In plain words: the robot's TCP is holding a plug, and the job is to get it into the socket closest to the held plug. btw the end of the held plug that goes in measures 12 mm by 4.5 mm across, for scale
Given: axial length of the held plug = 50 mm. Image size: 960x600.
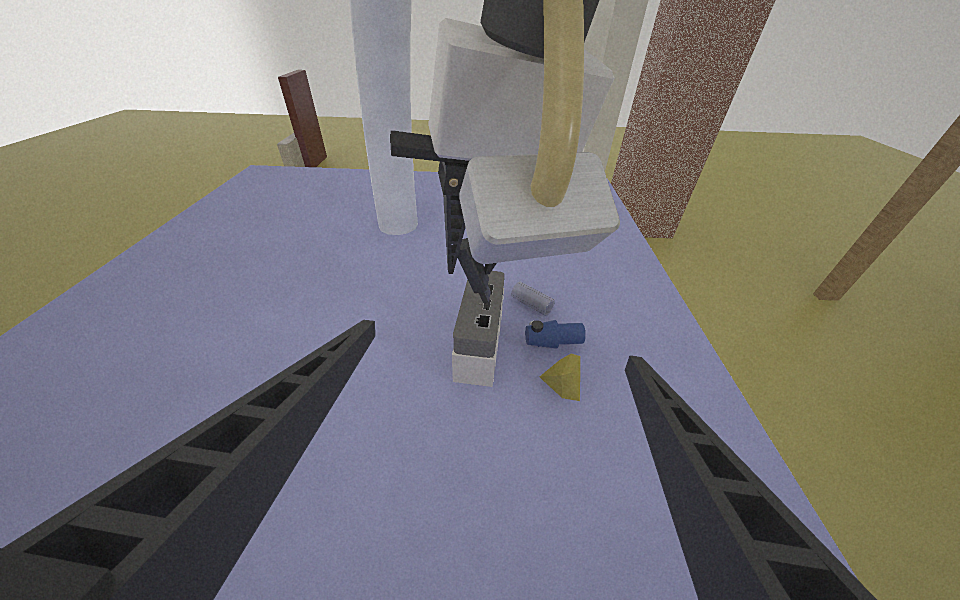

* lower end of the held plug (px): (487, 297)
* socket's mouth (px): (487, 304)
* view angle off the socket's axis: 49°
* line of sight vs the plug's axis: 54°
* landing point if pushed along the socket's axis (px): (486, 307)

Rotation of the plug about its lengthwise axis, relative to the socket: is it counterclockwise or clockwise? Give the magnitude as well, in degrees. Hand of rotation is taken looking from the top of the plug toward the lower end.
clockwise, 2°

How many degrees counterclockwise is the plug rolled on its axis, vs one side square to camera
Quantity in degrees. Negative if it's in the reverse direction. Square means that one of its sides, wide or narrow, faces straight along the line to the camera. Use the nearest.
-23

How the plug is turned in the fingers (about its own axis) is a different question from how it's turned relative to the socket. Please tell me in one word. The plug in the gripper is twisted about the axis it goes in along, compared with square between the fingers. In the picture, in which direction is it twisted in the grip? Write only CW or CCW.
CW

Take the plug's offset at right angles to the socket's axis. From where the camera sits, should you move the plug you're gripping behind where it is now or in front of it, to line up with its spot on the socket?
Behind
